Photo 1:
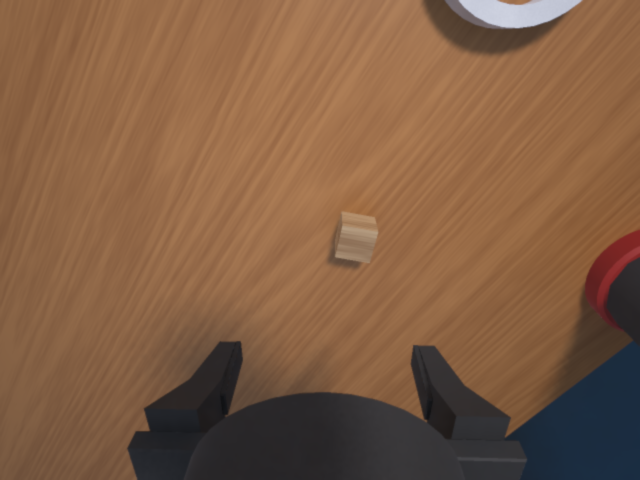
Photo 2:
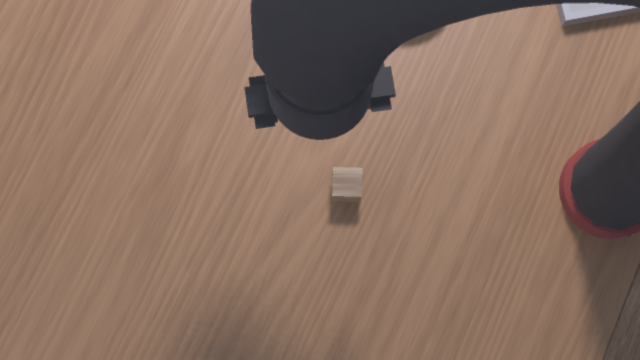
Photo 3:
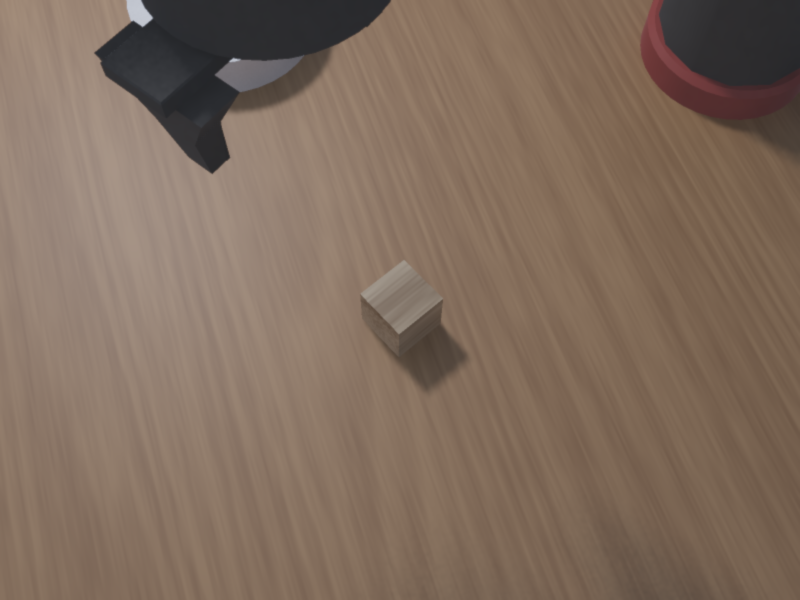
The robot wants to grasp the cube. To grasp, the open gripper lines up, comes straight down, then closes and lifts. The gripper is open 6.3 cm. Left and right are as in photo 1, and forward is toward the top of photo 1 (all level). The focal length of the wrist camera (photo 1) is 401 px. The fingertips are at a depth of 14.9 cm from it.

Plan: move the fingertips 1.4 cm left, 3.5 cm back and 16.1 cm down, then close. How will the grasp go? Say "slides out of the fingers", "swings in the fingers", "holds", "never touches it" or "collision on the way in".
collision on the way in

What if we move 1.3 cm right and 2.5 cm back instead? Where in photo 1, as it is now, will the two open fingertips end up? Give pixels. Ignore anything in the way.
(279, 398) and (437, 402)

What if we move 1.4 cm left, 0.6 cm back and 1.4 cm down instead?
(216, 337) and (369, 340)

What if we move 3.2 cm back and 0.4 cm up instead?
(246, 418) and (404, 422)

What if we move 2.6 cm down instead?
(254, 308) and (400, 311)

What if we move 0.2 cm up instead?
(241, 354) and (412, 357)

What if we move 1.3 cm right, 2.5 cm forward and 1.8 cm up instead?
(264, 329) and (473, 333)

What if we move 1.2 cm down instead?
(248, 330) and (406, 333)

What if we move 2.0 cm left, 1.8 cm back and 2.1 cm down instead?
(211, 347) and (353, 350)
